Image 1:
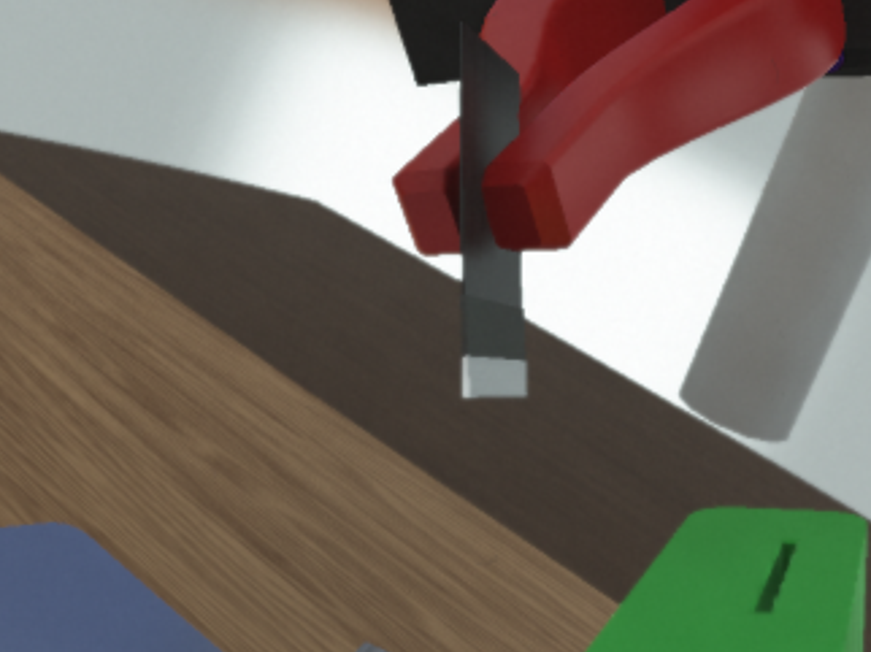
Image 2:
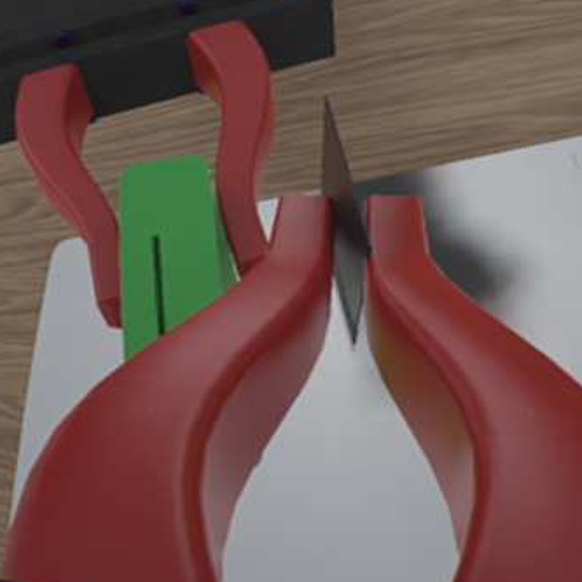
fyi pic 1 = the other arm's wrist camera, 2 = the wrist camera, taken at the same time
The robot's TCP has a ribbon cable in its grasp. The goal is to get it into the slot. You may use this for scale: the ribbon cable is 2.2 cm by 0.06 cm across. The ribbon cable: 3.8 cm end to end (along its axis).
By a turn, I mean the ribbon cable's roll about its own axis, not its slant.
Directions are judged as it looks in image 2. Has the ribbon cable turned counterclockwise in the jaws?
yes
